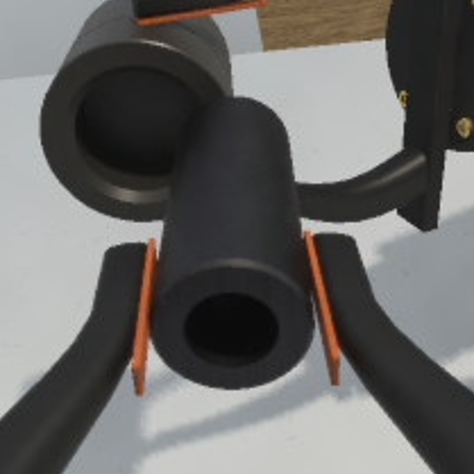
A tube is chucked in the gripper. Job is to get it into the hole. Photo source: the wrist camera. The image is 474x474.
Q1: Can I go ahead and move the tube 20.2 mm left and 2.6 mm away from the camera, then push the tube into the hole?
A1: Yes. It's already straight, so go ahead.
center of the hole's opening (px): (138, 137)
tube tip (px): (233, 149)
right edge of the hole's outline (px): (203, 142)
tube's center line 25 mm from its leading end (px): (232, 208)
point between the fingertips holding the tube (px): (229, 246)
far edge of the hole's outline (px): (136, 195)
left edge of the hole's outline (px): (72, 132)
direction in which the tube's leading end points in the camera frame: [0.01, -0.52, 0.86]
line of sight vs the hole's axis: 24°
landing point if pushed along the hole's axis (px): (232, 133)
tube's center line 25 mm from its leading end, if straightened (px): (237, 206)
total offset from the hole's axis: 20.4 mm
